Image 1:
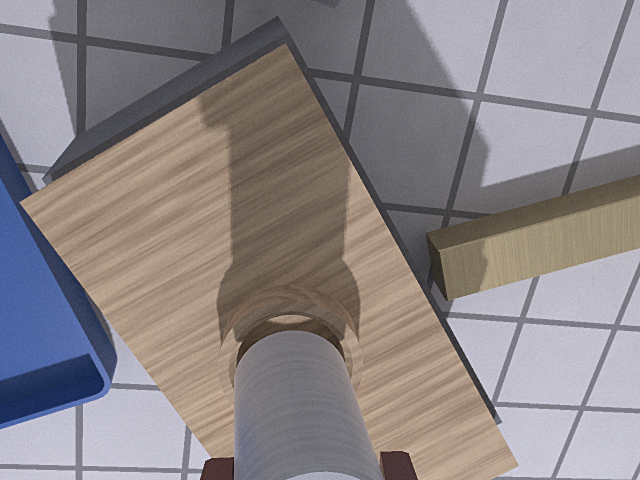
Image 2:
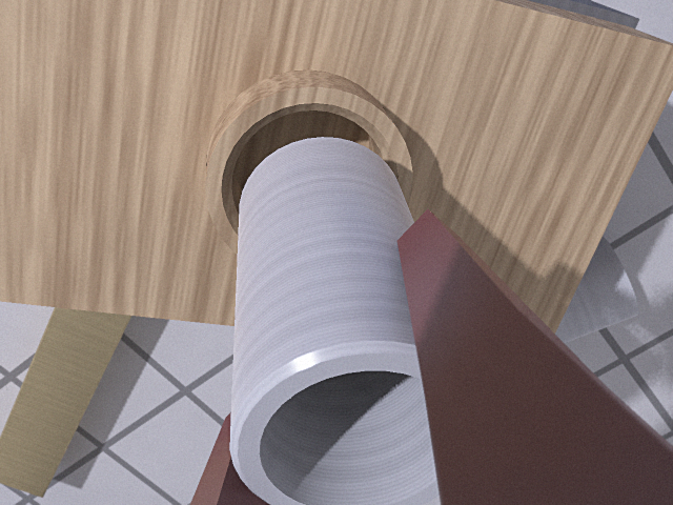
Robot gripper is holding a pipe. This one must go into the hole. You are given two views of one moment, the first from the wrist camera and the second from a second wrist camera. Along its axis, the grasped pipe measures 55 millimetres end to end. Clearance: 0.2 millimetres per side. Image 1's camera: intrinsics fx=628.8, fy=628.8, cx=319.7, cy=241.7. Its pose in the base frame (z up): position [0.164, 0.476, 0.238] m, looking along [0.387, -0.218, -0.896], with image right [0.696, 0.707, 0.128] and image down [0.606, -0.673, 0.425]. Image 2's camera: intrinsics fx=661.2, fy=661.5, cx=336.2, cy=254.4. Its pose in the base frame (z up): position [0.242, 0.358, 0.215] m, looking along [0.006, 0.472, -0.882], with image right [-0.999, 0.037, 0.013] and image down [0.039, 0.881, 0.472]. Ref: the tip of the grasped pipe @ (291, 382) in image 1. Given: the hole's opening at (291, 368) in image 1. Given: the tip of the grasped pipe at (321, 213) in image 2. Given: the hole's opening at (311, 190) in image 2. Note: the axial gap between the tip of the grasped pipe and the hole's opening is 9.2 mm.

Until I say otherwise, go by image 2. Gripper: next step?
Swing the pipe's tail end 4° to the right and 2° nearer to the camera, pivoting on its tip. Move the pipe 0.6 mm to the left and 0.8 mm nearer to the camera. Then push it straight in.
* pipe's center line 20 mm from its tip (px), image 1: (298, 426)
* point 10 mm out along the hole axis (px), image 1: (291, 386)
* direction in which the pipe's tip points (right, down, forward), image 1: [-0.13, -0.31, 0.94]
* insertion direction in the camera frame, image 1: [-0.06, -0.31, 0.95]
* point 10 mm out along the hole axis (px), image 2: (318, 212)
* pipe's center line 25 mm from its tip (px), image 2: (335, 294)
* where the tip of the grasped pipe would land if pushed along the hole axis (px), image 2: (315, 193)
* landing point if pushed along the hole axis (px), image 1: (290, 364)
